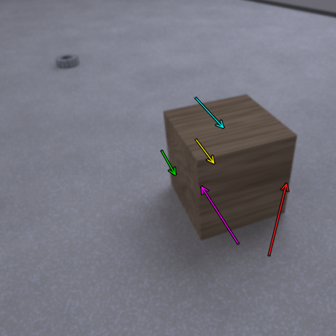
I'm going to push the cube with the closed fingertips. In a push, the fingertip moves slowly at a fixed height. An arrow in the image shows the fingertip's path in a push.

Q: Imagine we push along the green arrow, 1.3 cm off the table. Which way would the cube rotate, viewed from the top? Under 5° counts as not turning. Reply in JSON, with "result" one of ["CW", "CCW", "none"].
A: {"result": "CCW"}
